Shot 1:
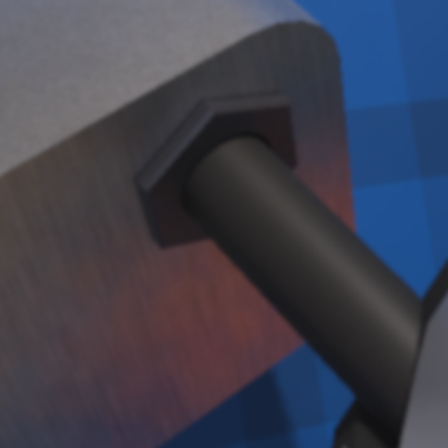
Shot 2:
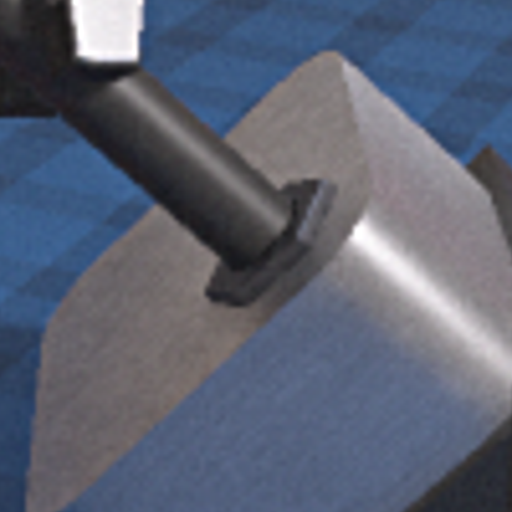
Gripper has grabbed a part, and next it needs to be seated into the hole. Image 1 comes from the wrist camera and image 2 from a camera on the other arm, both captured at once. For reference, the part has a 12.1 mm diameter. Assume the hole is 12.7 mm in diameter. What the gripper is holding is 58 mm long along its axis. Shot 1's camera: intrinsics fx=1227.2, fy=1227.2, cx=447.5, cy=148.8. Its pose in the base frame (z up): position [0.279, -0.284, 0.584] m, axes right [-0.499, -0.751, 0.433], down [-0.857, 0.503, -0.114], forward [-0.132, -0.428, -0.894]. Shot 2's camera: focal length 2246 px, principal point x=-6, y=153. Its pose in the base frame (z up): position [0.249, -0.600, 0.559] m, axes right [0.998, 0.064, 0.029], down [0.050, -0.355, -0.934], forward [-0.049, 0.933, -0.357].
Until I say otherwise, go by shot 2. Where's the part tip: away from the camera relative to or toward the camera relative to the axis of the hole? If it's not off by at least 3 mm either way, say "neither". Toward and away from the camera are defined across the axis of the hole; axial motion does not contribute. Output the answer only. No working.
neither
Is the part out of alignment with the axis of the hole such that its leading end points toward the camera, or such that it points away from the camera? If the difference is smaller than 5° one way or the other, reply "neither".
neither
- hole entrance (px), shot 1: x=227, y=176
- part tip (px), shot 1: x=226, y=179
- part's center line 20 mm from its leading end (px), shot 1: x=331, y=287
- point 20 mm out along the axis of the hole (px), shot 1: x=332, y=284
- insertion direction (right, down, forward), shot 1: [-0.66, -0.58, 0.48]
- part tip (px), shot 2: x=261, y=235
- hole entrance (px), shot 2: x=262, y=236
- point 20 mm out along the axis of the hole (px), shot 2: x=153, y=138
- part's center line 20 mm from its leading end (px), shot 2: x=151, y=137
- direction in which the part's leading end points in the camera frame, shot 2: [0.74, 0.65, 0.19]
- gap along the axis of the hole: 0.0002 m
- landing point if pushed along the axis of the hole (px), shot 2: x=261, y=235
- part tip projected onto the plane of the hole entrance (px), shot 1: x=225, y=178
